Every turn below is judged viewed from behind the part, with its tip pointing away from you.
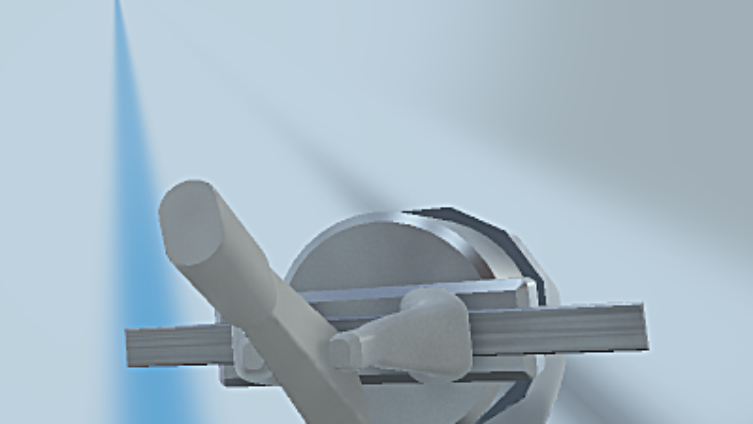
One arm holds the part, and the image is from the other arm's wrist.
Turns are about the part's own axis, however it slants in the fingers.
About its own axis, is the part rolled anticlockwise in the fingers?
no
